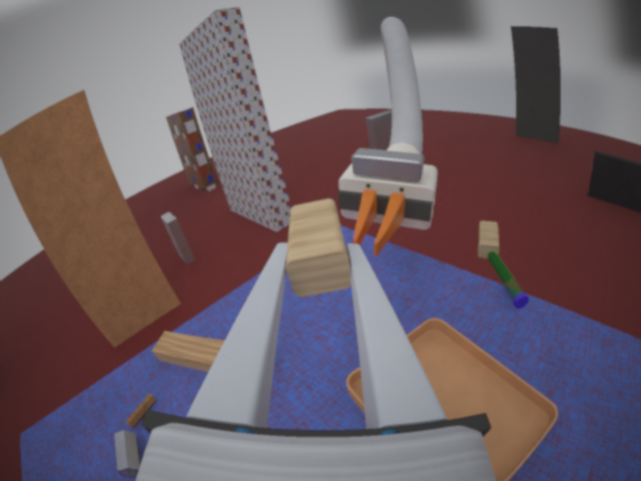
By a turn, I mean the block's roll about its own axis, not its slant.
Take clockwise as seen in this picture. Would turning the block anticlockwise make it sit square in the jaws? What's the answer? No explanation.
No
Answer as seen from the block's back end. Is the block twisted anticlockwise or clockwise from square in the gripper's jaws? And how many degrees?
12.1 deg anticlockwise
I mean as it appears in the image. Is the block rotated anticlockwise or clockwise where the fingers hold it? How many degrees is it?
12.1 deg anticlockwise
